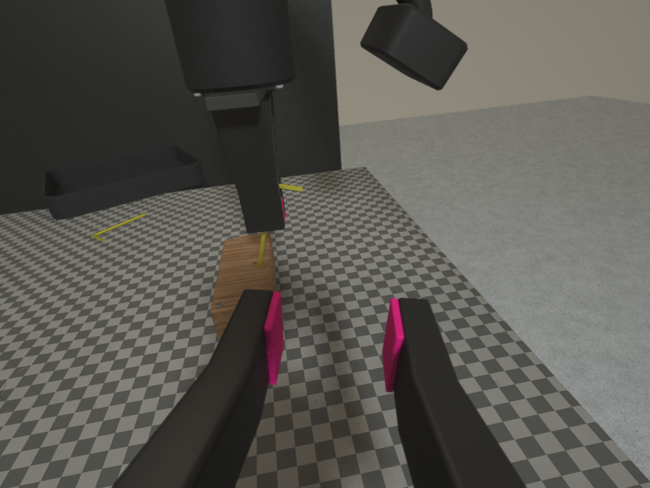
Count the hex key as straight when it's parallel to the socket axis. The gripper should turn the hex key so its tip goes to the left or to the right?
So the tip goes to the right.
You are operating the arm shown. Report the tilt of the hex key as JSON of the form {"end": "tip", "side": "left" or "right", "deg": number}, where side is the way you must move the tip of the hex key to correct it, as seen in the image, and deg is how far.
{"end": "tip", "side": "right", "deg": 15}
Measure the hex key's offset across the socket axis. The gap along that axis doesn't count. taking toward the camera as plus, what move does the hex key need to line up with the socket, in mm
-9 mm
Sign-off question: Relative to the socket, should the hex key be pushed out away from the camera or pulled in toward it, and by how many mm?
Out away from the camera, 9 mm
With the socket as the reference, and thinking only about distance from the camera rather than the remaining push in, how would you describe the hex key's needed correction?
Further from the camera
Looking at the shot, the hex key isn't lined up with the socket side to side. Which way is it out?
Right
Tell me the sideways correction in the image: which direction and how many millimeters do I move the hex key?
Left, 3 mm
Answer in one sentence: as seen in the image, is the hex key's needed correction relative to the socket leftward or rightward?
Its needed correction is leftward.
